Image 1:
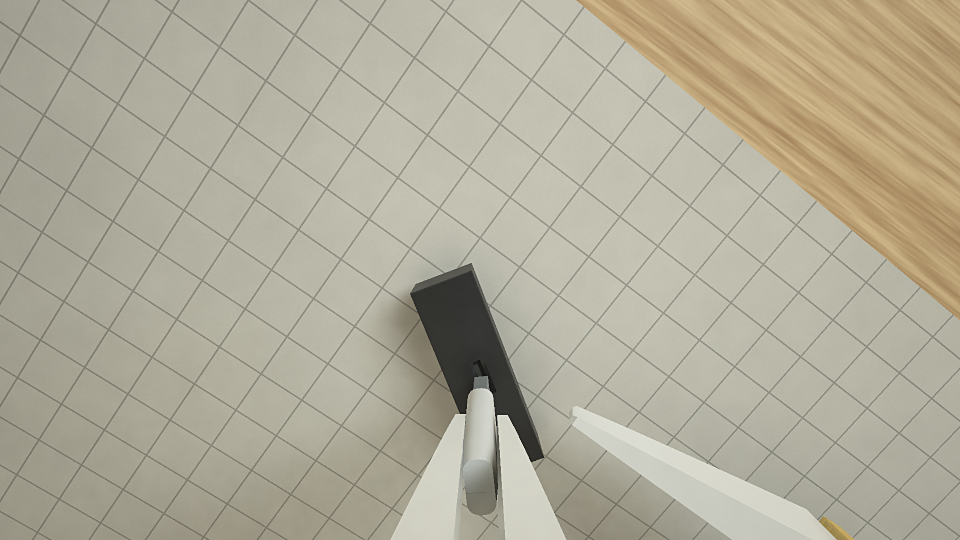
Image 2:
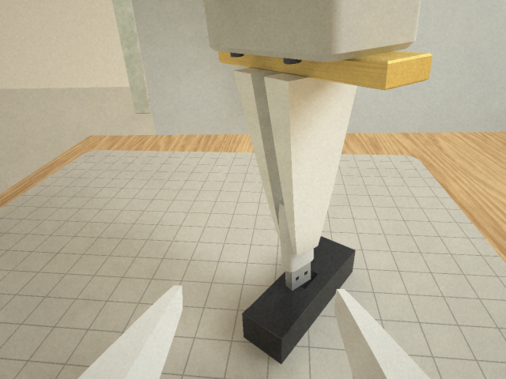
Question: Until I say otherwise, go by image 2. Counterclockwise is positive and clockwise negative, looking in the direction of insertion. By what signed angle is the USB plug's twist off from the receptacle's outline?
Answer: -15°

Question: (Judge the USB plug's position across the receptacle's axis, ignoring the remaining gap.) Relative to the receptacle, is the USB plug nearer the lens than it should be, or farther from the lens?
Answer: Nearer

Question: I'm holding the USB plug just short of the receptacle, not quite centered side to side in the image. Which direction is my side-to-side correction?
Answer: Rightward.

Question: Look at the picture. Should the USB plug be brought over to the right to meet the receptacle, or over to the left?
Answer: right

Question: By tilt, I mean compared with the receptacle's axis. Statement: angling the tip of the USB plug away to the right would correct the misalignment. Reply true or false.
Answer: false

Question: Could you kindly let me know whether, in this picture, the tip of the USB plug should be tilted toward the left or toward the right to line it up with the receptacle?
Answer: The tip should be tilted toward the left.

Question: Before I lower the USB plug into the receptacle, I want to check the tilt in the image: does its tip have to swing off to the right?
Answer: No

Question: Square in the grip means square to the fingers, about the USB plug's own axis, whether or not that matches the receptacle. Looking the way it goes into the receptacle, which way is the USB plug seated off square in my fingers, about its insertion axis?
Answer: Counterclockwise

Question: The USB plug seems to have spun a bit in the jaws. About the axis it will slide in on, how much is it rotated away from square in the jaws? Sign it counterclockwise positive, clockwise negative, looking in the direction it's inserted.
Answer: 7°

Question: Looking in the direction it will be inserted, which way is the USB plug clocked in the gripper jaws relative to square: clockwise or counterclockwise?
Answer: Counterclockwise
